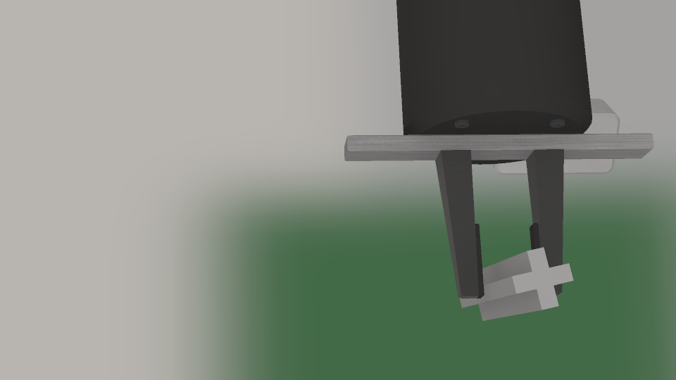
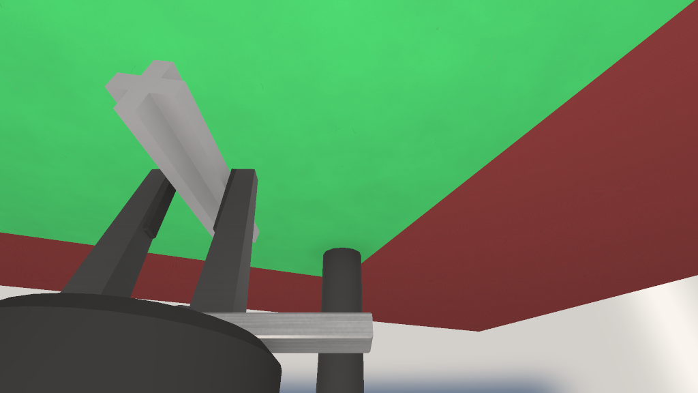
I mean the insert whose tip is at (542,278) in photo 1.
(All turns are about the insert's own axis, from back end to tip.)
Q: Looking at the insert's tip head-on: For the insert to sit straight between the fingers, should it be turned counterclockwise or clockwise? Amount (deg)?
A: 12° clockwise
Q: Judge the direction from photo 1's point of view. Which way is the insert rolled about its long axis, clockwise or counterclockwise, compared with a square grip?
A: Counterclockwise
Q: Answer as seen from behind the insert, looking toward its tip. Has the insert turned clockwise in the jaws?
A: Yes
